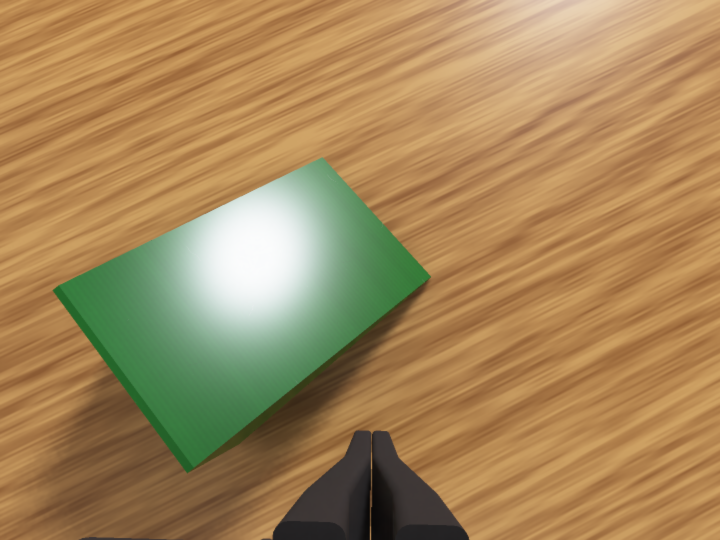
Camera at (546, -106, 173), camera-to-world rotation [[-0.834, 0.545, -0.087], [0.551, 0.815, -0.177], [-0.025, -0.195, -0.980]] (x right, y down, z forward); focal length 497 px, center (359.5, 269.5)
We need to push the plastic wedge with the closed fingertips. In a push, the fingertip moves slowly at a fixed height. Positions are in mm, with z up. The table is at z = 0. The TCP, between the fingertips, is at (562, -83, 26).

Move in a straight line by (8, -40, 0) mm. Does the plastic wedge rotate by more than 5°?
No.

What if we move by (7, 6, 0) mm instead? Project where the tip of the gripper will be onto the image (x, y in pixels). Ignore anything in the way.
(362, 505)

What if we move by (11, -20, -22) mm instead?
(308, 421)
